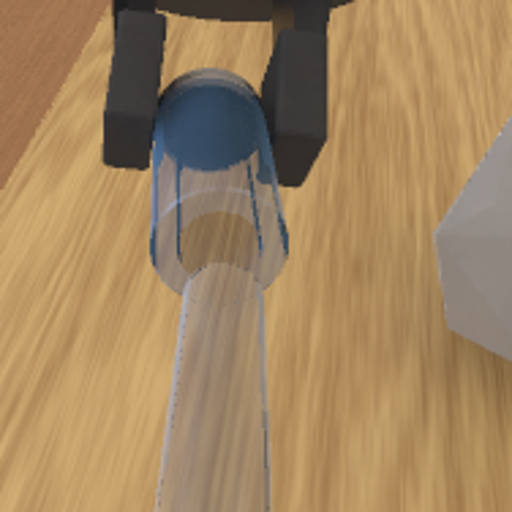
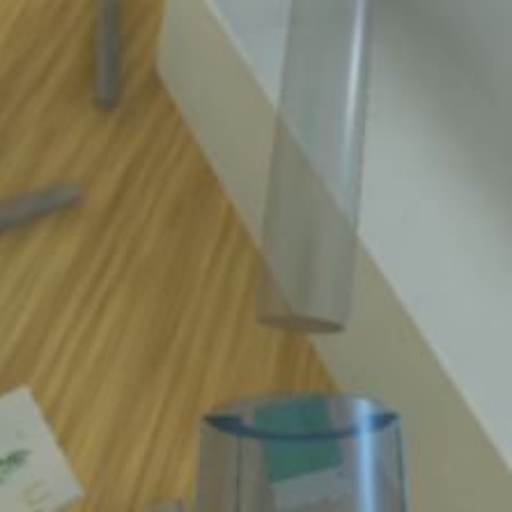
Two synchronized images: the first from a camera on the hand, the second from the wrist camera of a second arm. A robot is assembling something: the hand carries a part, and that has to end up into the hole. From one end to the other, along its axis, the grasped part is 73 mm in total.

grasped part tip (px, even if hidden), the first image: (223, 296)
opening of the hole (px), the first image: (219, 248)
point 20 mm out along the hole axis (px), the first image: (228, 353)
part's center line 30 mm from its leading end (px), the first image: (216, 454)
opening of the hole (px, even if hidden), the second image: (300, 418)
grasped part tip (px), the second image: (300, 325)
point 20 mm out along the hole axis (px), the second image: (301, 234)
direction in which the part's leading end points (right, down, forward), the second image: [-0.09, 0.91, -0.41]
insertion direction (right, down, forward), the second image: [0.02, 0.83, -0.56]
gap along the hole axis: 9.6 mm
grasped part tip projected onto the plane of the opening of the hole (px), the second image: (300, 419)
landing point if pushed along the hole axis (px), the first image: (219, 250)
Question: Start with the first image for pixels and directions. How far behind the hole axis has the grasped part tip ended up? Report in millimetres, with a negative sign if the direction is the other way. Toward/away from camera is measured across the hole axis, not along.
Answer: 0.3
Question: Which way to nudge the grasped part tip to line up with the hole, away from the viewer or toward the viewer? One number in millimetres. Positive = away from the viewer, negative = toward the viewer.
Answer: -0.3
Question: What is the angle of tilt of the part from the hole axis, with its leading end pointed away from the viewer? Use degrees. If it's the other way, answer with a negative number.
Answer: 10.8
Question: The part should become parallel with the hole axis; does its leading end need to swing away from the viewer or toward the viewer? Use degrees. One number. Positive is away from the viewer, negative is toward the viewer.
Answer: -10.8
